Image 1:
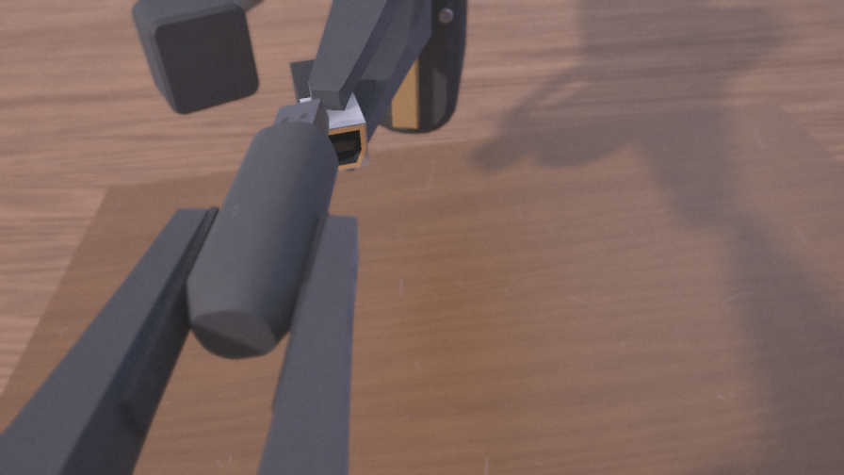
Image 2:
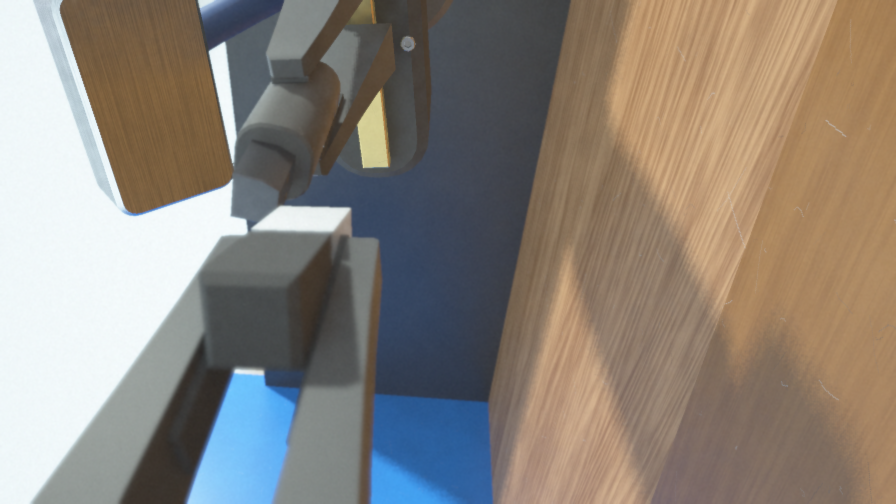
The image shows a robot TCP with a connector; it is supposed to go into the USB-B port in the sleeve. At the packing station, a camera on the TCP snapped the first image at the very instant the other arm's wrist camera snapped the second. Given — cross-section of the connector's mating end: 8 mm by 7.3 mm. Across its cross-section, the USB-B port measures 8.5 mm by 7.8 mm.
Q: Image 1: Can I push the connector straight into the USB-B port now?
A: Not yet. Tilt the connector's back end 18.0° to the right and 4.8° away from the viewer, pivoting on its tip. Turn it 13.5° clockwise, as seen from its back end. Shift the connector 0.004 m to the right and 0.011 m away from the viewer. Then slide it straight in.
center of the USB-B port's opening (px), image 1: (340, 149)
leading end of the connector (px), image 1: (308, 119)
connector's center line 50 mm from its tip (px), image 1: (235, 329)
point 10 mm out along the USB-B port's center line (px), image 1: (350, 178)
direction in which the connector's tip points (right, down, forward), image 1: [0.03, -0.66, 0.75]
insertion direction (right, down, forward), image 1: [-0.29, -0.66, 0.70]
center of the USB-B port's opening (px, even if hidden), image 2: (317, 243)
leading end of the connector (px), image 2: (255, 201)
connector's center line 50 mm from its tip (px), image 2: (312, 82)
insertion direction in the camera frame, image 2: [-0.03, 0.29, -0.96]
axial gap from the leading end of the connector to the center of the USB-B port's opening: 0.003 m
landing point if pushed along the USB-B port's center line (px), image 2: (248, 205)
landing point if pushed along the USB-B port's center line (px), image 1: (305, 110)
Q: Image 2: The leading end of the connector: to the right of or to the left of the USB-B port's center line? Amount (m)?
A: left, 0.010 m
